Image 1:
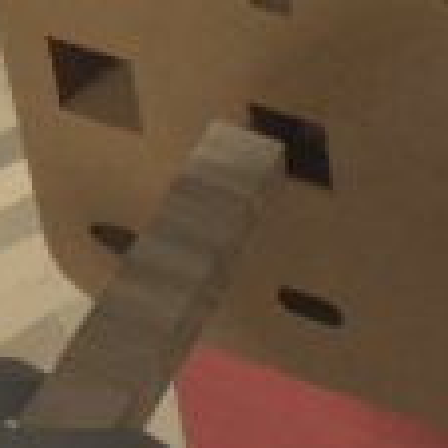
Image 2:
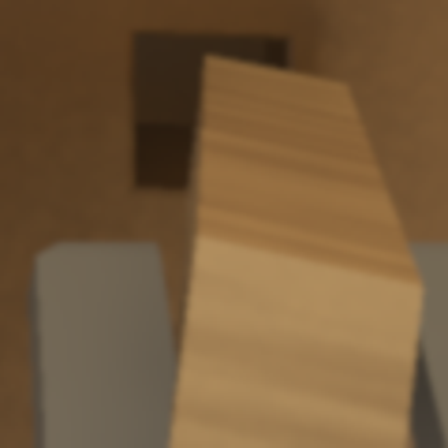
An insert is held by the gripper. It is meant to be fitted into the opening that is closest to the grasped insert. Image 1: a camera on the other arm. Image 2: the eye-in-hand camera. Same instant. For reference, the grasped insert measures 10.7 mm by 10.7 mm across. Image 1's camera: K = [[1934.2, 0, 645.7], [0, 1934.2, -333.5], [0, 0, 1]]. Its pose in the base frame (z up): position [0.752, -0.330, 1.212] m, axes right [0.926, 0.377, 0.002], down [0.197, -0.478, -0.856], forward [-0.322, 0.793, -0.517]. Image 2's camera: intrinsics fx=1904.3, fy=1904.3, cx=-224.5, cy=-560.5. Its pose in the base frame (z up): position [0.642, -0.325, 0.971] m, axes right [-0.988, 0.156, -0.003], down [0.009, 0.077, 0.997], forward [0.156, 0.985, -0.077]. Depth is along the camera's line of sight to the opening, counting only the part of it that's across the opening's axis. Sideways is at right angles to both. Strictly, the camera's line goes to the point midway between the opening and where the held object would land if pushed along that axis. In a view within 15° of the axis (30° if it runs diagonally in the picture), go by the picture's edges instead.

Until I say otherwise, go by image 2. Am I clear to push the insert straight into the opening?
No. Swing the insert's tail end 3° right and 6° farther from the camera, pivoting on its tip. Roll it 8° counterclockwise, as seen from its tail end. Move the insert 3.6 mm left and 1.7 mm closer to the camera. Then guide it straight in.
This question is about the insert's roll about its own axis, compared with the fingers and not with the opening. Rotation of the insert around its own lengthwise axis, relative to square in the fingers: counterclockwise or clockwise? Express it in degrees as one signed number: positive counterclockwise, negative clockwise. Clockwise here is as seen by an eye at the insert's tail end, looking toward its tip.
-9
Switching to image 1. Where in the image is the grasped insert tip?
(249,154)
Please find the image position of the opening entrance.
(289,147)
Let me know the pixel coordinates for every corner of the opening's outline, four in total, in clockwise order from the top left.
(247,104), (323,127), (330,191), (256,166)
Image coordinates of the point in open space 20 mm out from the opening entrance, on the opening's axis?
(210,249)
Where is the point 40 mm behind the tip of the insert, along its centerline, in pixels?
(99,398)
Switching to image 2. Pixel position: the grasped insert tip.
(266,140)
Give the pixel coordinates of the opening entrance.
(211,115)
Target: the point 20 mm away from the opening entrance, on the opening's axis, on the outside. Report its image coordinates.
(230,193)
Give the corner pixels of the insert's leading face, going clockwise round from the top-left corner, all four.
(206,55), (346,84), (329,226), (188,195)
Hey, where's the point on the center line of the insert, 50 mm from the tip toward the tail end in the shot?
(288,325)
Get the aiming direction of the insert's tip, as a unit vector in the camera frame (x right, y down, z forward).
[0.22, 0.16, 0.96]
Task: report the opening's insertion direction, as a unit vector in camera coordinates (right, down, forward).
[0.16, 0.08, 0.98]
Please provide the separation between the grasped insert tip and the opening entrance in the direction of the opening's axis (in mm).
3.8 mm
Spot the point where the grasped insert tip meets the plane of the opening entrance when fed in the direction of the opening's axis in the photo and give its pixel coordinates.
(262,126)
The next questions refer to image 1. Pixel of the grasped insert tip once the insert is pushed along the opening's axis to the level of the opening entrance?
(264,136)
